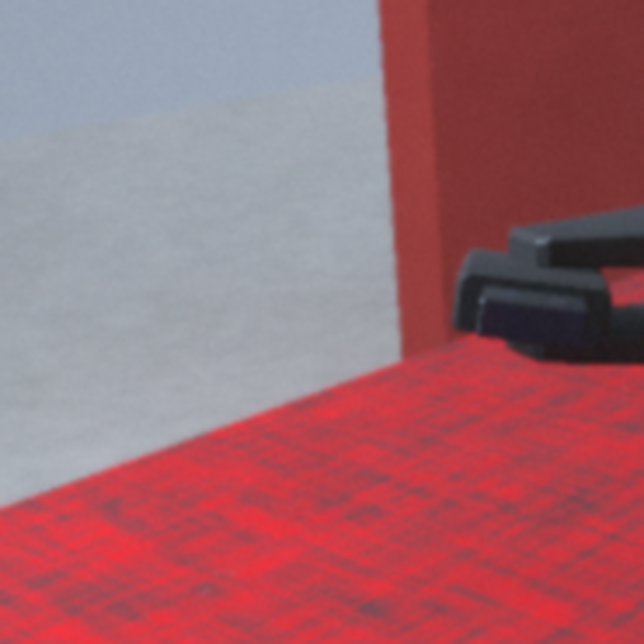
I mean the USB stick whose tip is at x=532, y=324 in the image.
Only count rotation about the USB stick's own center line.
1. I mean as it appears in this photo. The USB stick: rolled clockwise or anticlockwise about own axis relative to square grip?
Clockwise
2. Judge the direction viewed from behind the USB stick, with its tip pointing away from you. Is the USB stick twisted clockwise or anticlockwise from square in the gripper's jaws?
Anticlockwise
